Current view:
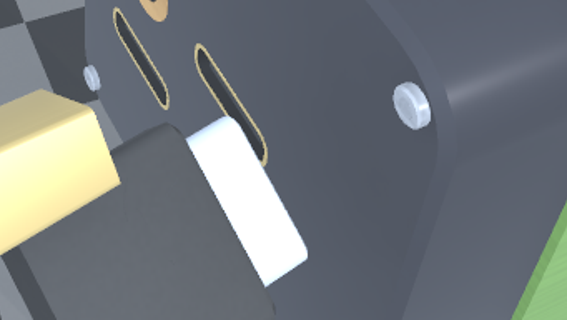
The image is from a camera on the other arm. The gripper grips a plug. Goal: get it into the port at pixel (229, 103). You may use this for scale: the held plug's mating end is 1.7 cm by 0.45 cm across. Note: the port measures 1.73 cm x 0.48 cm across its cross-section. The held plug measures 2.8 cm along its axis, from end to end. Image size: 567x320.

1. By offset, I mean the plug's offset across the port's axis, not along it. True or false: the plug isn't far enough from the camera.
True

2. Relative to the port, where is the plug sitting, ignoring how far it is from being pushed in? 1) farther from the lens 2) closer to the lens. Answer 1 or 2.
2

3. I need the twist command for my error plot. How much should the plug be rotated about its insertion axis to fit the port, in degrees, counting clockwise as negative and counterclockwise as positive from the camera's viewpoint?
32°

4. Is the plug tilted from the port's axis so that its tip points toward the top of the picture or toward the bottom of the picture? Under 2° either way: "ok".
Up

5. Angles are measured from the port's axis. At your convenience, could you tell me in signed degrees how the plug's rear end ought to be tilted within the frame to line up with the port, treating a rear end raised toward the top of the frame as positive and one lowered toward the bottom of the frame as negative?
+9°

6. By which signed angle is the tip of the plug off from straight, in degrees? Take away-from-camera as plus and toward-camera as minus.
+5°

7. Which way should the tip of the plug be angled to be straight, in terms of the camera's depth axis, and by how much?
Toward the camera, 5°

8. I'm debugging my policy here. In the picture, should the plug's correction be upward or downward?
Upward

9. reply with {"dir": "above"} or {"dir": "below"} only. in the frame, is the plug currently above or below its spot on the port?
{"dir": "below"}

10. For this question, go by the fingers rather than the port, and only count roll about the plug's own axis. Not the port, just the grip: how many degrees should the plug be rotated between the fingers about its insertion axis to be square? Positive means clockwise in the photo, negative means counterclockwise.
20°

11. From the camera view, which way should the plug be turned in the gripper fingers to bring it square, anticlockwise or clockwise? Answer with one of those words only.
clockwise

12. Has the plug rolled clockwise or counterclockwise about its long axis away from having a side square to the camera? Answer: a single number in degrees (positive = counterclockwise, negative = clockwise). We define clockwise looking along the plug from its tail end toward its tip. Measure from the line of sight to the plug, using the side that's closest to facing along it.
-8

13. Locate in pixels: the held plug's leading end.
(264, 186)

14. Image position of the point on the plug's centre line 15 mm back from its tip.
(151, 258)

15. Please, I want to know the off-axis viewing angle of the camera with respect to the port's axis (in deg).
70

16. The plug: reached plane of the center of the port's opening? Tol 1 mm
No

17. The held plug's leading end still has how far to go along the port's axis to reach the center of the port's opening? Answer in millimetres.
8.3 mm

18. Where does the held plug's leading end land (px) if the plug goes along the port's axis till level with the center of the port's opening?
(330, 159)

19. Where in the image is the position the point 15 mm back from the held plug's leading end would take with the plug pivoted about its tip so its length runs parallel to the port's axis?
(138, 238)
